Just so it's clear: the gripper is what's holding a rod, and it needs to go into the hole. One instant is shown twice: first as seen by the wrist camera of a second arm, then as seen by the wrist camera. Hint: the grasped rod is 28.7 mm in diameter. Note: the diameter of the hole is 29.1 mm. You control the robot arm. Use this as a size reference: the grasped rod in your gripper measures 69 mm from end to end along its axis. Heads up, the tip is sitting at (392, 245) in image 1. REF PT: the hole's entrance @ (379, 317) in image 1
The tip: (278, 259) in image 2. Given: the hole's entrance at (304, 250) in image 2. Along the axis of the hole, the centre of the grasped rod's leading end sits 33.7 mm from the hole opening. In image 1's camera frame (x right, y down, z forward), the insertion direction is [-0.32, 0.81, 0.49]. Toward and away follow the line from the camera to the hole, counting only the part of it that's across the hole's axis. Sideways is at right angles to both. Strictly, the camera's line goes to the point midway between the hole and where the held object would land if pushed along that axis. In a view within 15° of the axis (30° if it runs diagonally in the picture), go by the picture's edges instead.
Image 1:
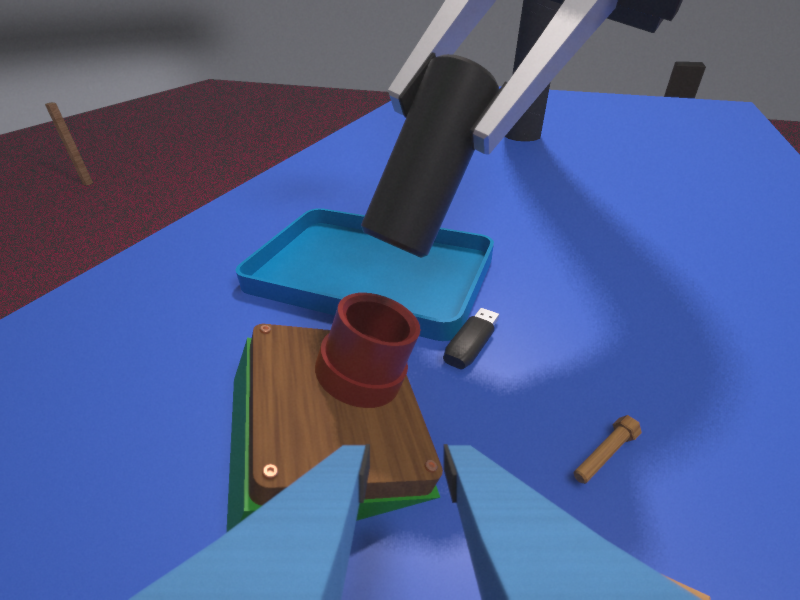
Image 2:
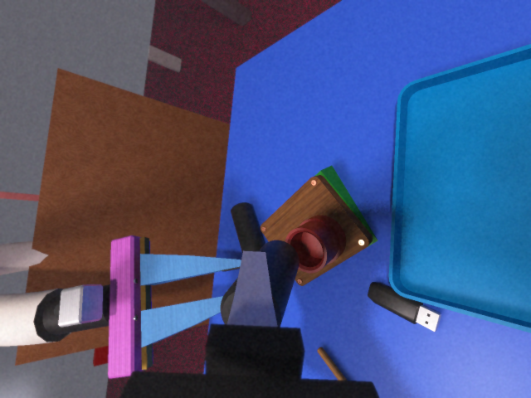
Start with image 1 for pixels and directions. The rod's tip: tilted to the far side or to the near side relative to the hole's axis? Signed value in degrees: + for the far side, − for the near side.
-23

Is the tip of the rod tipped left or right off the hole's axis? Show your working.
Tip at (392, 245)
50 mm back along its center line: (445, 123)
If it were straight, that would be at (439, 115)
The difference has a component of 8.0 px right
At about 2.8 px/mm, that's 8.0 / 2.8 = 2.9 mm
Its back end leans asin(2.9 / 50) = 3° that way, so its tip points left
Answer: left
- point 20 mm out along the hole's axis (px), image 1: (394, 278)
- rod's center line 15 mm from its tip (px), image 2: (274, 267)
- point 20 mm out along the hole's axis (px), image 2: (291, 259)
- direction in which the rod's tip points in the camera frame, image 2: [0.27, -0.13, 0.95]
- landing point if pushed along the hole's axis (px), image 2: (302, 243)
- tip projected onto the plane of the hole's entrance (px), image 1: (367, 313)

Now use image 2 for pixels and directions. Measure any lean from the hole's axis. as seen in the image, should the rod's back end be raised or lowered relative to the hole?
it should be raised.
